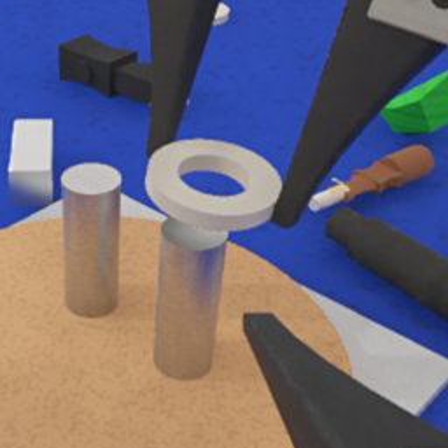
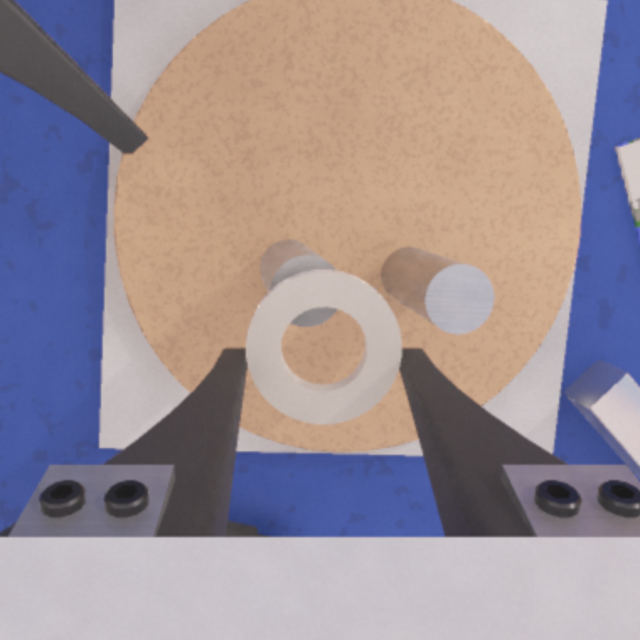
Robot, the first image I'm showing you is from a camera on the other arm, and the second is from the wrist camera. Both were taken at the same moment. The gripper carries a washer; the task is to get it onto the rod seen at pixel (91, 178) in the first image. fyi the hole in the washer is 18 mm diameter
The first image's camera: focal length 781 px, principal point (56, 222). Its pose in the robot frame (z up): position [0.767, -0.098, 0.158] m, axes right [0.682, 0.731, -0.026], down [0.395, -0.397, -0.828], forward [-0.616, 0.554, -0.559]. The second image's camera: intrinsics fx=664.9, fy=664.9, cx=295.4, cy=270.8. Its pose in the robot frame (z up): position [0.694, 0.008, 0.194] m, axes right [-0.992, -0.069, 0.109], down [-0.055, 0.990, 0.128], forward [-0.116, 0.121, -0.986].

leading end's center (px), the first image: (210, 190)
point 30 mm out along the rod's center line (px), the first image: (91, 73)
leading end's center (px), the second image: (323, 343)
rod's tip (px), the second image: (459, 299)
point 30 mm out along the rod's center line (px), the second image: (518, 327)
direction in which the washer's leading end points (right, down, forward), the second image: [0.00, -0.14, 0.99]
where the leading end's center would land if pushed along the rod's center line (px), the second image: (319, 338)
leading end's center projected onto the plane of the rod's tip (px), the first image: (209, 207)
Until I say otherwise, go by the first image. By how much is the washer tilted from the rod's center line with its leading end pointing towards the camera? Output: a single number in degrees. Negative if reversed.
-3
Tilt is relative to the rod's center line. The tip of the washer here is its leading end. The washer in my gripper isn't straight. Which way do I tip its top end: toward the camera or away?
Away from the camera.
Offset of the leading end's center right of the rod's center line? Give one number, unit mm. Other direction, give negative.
31
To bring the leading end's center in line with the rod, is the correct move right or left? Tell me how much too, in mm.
31 mm left
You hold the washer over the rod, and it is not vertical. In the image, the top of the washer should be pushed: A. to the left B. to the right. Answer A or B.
A
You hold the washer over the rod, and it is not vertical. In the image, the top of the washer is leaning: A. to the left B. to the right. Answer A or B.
B
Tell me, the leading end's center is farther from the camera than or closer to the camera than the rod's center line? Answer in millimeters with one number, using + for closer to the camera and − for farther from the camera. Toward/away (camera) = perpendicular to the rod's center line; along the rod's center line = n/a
12
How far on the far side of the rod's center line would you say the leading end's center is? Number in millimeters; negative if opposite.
-12
